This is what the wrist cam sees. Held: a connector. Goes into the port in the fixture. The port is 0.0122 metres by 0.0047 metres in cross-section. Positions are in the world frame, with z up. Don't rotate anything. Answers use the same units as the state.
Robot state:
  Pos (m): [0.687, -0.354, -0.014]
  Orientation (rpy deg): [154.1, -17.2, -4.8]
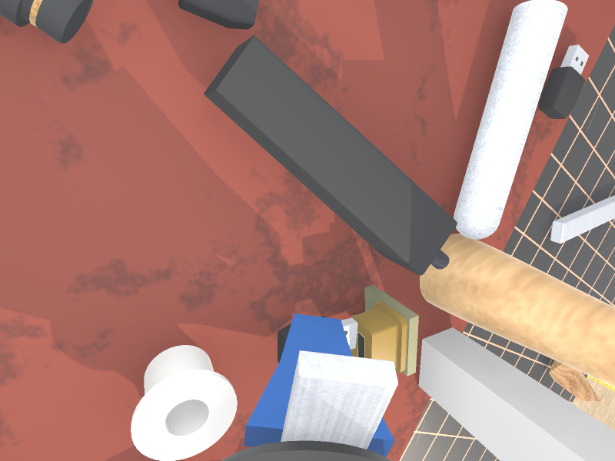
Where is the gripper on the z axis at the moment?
-0.014 m
